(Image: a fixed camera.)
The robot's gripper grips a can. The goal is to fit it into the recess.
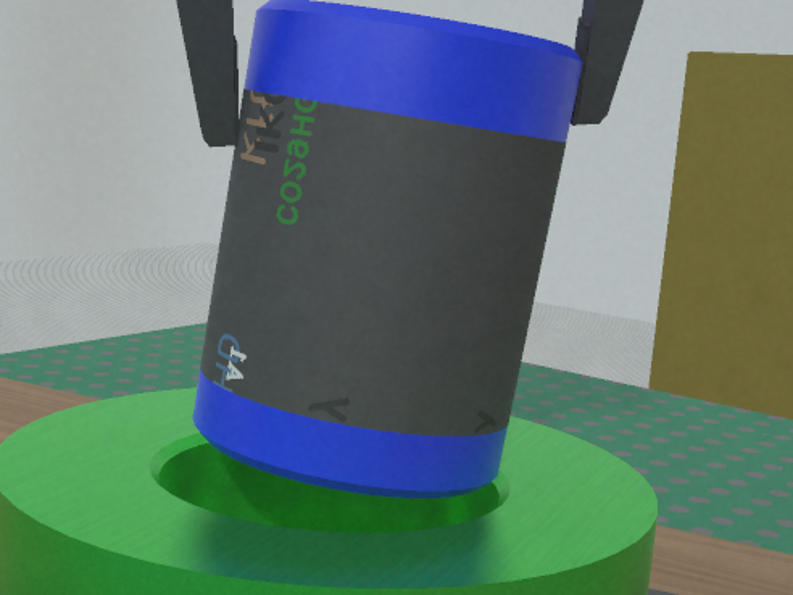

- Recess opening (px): (328, 471)
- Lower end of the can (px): (343, 451)
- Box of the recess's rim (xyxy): [160, 425, 499, 529]
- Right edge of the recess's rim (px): (499, 482)
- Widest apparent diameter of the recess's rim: 340 px
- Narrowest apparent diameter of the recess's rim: 101 px
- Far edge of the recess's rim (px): (332, 426)
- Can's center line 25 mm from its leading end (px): (367, 318)
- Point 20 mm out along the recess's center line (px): (335, 368)
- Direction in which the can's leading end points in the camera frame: [-0.16, 0.97, 0.21]
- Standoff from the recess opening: 6 mm
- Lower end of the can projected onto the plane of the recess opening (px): (341, 482)
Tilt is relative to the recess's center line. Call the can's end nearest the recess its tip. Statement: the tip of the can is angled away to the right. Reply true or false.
false
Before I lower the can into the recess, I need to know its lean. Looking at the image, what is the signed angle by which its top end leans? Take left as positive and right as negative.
-6.3°
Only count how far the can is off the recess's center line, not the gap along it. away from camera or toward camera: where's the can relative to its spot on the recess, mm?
toward camera, 7 mm
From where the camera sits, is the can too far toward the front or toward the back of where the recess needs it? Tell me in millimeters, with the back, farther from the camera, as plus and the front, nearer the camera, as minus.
-7 mm
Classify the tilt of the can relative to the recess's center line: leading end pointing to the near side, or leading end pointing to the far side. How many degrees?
Near side, 2.0°
